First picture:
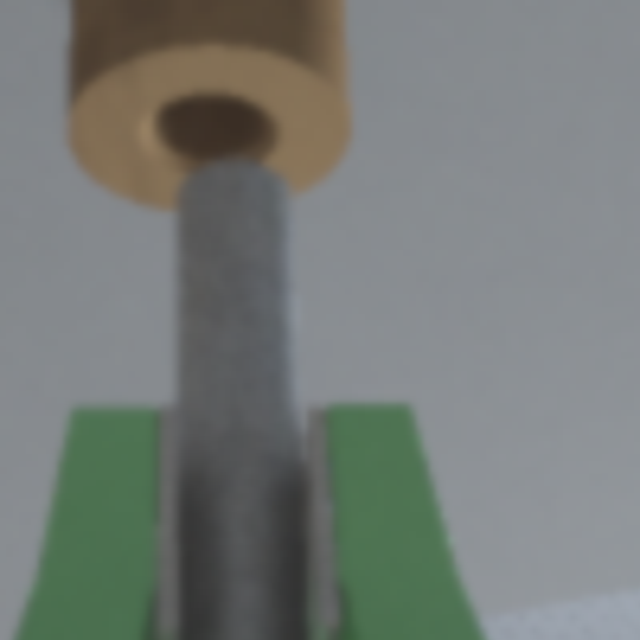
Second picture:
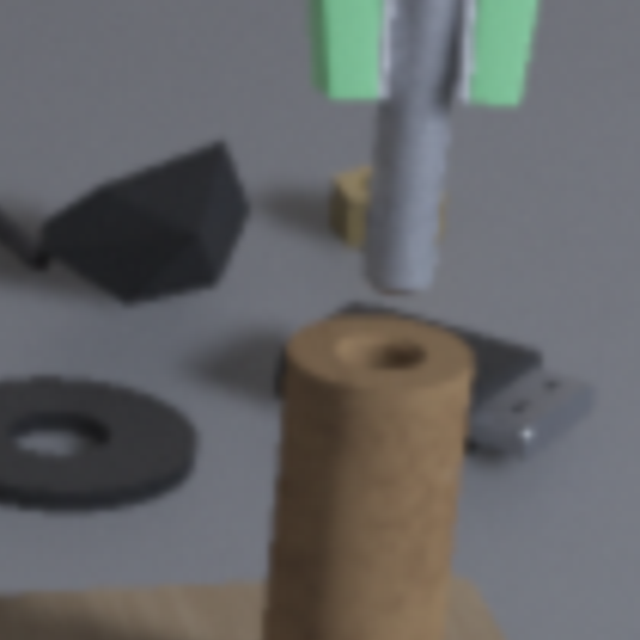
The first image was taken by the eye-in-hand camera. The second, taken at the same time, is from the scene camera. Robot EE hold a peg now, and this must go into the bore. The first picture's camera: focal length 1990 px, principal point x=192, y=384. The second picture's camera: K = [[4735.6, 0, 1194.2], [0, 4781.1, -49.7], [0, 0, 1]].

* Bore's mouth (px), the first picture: x=209, y=135
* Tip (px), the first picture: x=233, y=180
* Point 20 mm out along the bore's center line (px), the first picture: x=211, y=322
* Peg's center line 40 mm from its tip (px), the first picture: x=242, y=601
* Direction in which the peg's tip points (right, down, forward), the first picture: [-0.01, -0.88, 0.48]
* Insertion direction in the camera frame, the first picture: [-0.01, -0.88, 0.48]
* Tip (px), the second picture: x=395, y=287
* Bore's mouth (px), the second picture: x=380, y=352
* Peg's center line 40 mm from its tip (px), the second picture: x=421, y=22
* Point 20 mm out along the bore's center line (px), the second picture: x=393, y=221
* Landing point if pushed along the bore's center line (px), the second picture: x=390, y=339
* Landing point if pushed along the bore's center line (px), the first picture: x=231, y=105

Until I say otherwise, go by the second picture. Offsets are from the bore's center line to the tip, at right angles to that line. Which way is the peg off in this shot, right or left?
It's off to the right.

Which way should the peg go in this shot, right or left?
It should go left.

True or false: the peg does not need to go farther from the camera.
True
